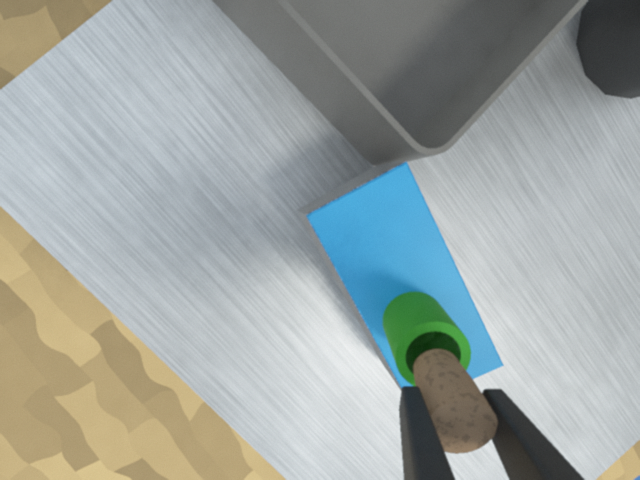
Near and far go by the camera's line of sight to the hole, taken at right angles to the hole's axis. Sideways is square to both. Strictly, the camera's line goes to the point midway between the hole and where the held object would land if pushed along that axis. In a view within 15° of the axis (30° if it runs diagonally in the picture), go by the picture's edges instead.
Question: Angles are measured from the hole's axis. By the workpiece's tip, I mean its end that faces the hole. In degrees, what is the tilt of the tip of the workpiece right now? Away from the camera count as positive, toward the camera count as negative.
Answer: -6°
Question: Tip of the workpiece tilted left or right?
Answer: Right
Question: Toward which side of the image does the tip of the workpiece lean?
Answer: Right
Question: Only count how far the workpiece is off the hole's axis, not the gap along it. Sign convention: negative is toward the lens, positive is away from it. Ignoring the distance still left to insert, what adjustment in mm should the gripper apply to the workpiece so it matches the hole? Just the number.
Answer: -3.6
